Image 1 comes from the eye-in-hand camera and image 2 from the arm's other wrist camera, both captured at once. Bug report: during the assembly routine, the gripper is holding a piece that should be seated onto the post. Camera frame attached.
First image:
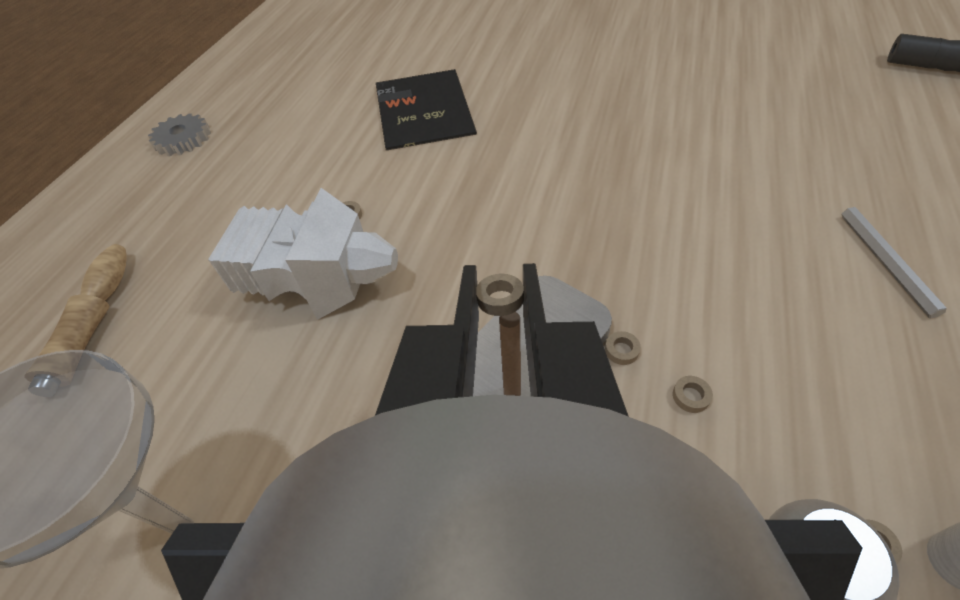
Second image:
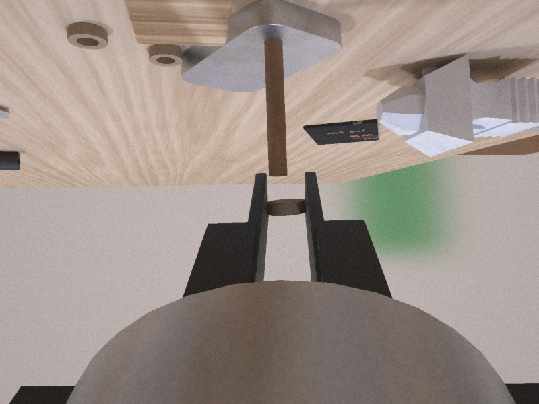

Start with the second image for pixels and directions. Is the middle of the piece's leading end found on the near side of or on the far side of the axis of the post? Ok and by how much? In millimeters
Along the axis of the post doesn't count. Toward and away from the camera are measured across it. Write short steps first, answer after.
The second image: leading end at [285, 200], post at [278, 175]
The first image: leading end at [500, 300], post at [509, 318]
Let g be the gap along the axis, d the offset away from the second image's camera, and s the offset to the right in the second image
s ≈ 2.8 mm
In the second image it looks 10.2 mm out along the axis: 0.99 g + 0.11 d = 10.2
In the first image it looks 6.3 mm out along the axis: 0.58 g + 0.81 d + 0.02 s = 6.3
Solving: g = 10.3 mm, d = 0.4 mm
Answer: 0.4 mm to the far side

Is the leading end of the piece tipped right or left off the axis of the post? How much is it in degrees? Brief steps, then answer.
Leading end at [285, 200]
10 mm back along its center line: [287, 225]
If it were straight, that would be at [286, 226]
The difference has a component of 0.9 px right
At about 2.51 px/mm, that's 0.9 / 2.51 = 0.4 mm
Its back end leans asin(0.4 / 10) = 2° that way, so its leading end points left
Answer: 2 degrees left

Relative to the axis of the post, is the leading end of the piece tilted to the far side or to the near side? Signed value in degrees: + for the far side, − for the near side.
-9
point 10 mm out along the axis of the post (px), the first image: [509, 301]
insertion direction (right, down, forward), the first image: [0.07, 0.61, 0.79]
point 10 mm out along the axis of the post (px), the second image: [279, 200]
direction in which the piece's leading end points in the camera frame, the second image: [-0.08, -0.99, -0.11]
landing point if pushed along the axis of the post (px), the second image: [285, 175]
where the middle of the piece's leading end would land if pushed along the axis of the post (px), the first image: [501, 318]
